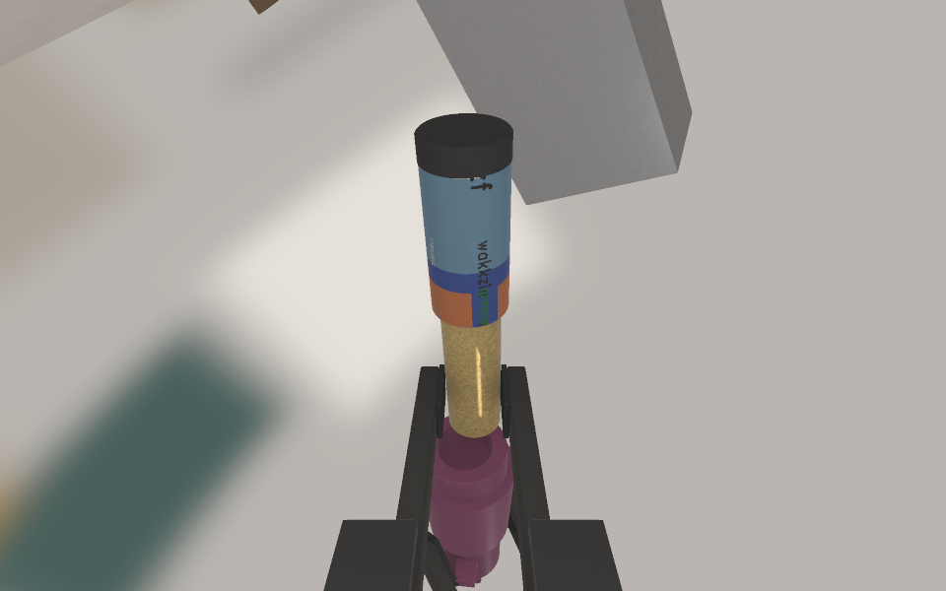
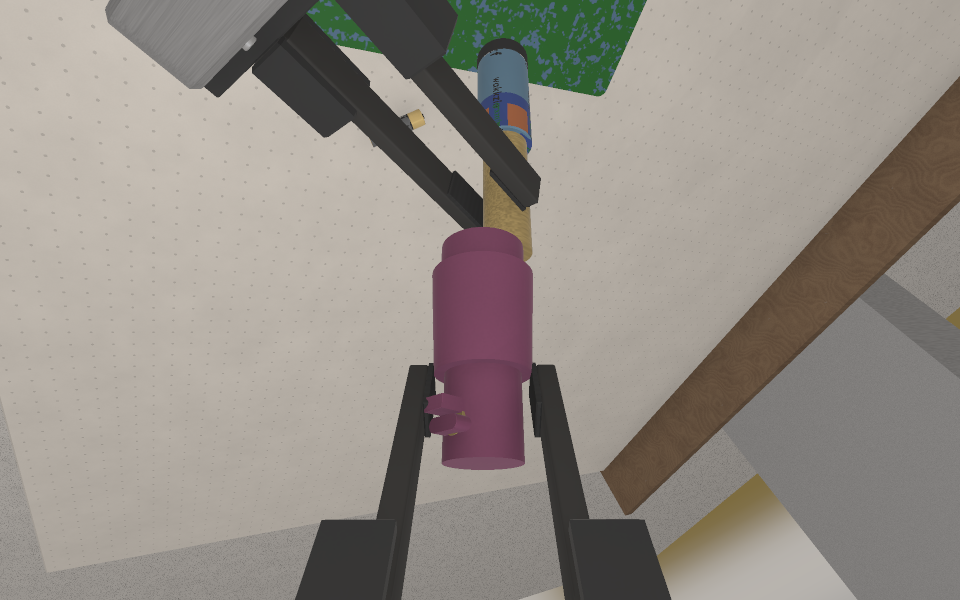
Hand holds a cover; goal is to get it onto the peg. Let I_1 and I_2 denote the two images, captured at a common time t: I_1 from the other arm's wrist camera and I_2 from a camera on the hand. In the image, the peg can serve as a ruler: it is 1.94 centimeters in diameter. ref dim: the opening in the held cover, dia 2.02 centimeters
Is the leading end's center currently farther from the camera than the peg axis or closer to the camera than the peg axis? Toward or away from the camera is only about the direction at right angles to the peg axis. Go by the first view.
closer
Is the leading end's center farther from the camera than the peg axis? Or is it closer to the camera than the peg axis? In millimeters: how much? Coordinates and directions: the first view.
11 mm closer
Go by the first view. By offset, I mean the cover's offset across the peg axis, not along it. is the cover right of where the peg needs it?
no
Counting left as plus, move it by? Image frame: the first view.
-4 mm
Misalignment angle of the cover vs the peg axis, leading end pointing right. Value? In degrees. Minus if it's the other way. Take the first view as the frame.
0
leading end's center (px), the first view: x=465, y=445
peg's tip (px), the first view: x=474, y=416
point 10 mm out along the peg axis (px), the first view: x=475, y=432
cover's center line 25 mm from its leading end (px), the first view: x=467, y=484
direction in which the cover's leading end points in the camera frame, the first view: [-0.03, -0.79, -0.62]
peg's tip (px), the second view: x=507, y=253
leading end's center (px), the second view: x=482, y=249
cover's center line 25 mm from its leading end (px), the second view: x=482, y=308
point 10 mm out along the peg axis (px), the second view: x=508, y=276
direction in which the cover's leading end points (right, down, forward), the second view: [0.00, -0.90, 0.44]
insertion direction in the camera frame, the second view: [0.00, -0.90, 0.44]
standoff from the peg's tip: 2 mm
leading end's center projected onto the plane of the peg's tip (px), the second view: x=482, y=244
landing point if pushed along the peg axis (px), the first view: x=464, y=442
